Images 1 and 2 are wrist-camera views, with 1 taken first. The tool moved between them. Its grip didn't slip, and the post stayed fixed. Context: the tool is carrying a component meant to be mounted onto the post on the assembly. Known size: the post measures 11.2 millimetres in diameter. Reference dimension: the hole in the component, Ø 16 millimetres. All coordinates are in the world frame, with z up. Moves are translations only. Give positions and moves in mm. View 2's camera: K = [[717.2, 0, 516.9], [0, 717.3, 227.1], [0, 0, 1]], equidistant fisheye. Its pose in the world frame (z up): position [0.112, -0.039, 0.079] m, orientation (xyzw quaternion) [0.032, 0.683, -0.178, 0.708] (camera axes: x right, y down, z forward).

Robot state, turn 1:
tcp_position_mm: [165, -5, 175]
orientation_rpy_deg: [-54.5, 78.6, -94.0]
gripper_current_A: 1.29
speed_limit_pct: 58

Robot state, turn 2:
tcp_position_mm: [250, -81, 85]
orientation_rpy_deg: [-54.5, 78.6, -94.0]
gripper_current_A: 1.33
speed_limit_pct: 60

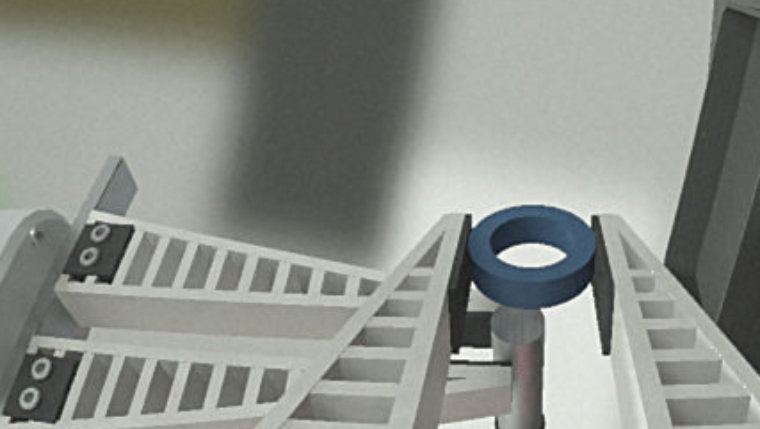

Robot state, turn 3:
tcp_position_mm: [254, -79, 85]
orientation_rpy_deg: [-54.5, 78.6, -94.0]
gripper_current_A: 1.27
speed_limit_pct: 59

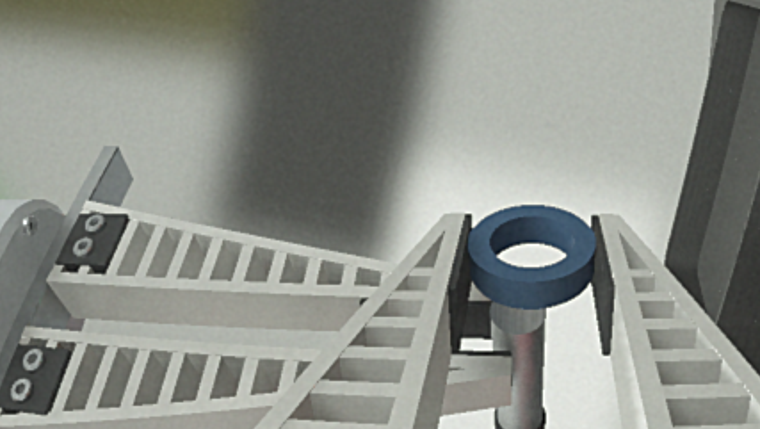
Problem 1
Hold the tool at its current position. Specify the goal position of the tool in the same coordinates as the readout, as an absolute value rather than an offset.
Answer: [254, -79, 85]
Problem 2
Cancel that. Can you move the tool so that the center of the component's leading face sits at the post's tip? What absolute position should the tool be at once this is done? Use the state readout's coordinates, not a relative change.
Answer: [259, -71, 86]
